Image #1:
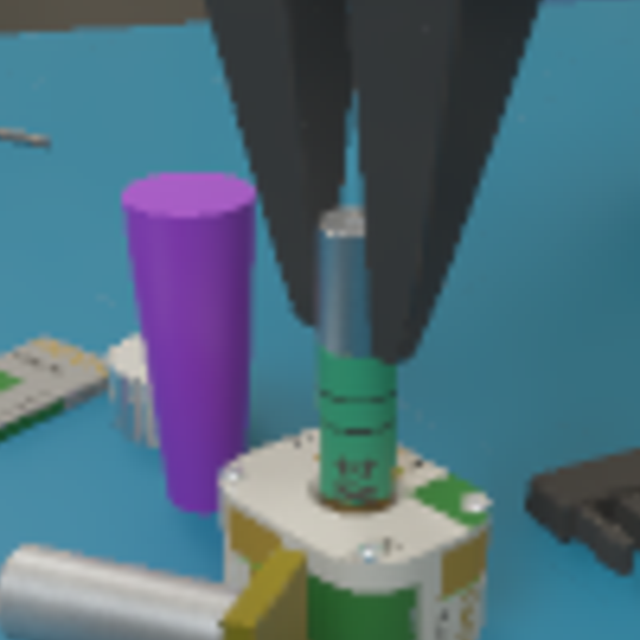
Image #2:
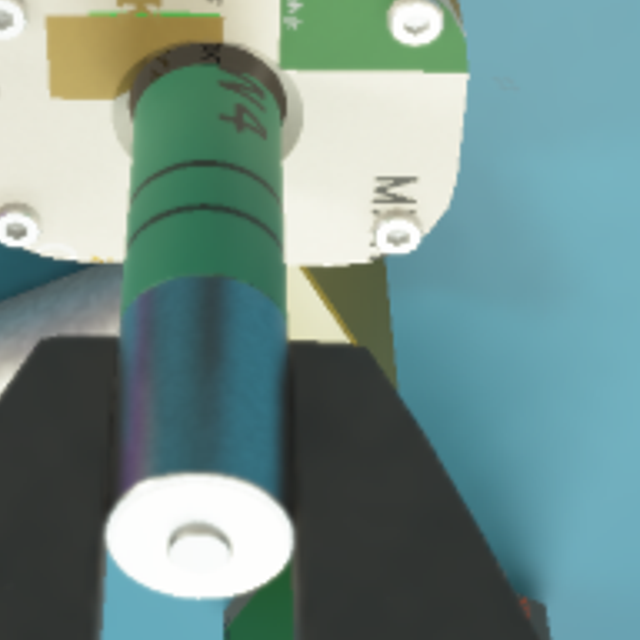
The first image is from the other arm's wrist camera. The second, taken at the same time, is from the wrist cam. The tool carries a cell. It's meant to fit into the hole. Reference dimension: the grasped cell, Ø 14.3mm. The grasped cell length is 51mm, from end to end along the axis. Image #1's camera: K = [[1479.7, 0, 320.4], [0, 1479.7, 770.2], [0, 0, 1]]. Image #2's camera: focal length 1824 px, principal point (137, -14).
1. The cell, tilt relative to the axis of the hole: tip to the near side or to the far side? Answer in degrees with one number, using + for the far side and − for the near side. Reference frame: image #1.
0.0
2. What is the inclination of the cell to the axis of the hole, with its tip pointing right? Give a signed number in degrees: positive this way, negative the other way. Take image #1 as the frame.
0.0
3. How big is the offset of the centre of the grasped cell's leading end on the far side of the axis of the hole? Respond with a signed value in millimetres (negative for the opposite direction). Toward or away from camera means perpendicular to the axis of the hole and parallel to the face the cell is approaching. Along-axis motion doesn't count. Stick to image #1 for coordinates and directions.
0.0
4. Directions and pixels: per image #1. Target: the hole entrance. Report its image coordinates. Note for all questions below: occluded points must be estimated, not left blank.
(356, 489)
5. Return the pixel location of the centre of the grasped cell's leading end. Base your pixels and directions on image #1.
(356, 486)
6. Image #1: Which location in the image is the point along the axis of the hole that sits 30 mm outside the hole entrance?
(358, 338)
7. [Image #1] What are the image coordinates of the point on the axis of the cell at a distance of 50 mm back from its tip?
(360, 219)
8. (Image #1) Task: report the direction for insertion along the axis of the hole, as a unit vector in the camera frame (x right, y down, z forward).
[0.00, 0.77, 0.64]
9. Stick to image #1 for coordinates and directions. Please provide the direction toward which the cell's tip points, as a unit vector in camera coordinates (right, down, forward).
[0.00, 0.77, 0.64]
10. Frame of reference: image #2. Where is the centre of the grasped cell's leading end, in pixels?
(207, 120)
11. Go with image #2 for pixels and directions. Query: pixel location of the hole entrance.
(207, 116)
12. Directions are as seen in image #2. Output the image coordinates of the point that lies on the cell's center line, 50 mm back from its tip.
(199, 541)
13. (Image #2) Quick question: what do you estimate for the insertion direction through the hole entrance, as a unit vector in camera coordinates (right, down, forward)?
[0.04, -0.57, 0.82]
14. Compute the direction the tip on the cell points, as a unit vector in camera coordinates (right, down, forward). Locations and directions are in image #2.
[0.04, -0.57, 0.82]
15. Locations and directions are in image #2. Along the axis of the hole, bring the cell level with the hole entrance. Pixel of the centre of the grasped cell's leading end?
(207, 116)
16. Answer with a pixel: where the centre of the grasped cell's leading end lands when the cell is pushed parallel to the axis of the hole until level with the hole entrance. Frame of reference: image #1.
(356, 489)
